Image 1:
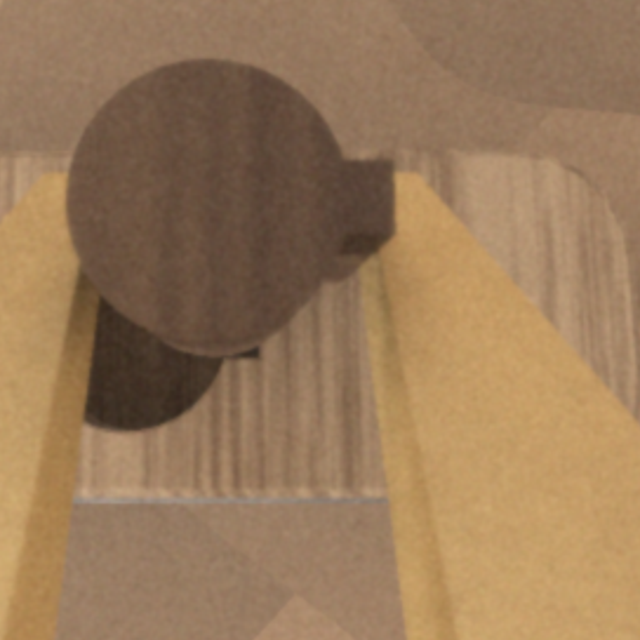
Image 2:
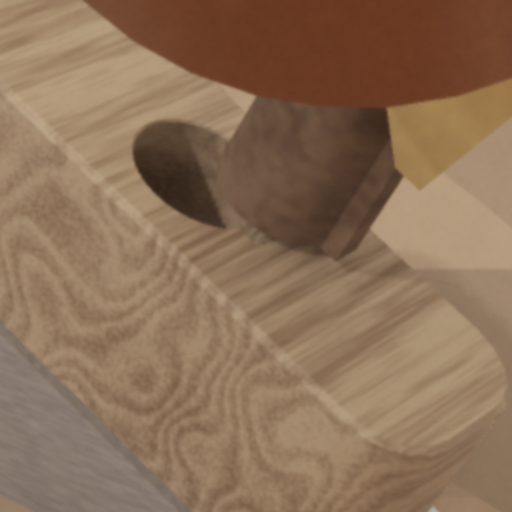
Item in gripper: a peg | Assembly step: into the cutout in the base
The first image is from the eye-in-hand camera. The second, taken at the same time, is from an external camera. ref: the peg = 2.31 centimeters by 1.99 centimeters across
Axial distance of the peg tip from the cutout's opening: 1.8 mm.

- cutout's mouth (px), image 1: [127, 325]
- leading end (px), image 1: [215, 257]
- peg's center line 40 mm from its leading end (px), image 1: [209, 211]
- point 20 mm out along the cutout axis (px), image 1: [109, 308]
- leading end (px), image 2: [280, 193]
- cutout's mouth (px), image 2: [202, 173]
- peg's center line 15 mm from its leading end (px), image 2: [326, 119]
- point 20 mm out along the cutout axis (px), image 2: [263, 69]
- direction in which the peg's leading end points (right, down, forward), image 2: [-0.44, 0.66, 0.60]
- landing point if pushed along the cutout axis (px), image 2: [275, 201]
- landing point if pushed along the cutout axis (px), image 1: [215, 260]
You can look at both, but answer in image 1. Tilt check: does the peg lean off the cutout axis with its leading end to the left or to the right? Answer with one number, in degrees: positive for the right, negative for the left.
-0.7
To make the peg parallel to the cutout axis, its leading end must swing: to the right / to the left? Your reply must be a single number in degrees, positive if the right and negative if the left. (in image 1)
0.7
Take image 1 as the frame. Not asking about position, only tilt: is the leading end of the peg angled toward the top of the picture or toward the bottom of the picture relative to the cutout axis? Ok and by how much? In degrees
up, 1.9 degrees
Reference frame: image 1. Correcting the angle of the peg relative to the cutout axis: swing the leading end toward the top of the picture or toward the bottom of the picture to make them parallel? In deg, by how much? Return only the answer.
down, 1.9 degrees
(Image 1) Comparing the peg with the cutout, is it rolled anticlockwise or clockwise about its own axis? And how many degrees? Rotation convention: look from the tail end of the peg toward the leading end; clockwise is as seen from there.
0.0 degrees
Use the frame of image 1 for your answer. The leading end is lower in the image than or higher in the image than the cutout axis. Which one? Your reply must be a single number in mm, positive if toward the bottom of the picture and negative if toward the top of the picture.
-6.7
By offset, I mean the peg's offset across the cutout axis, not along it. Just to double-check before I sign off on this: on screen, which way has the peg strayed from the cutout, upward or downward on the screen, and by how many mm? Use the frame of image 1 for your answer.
Upward, 6.7 mm
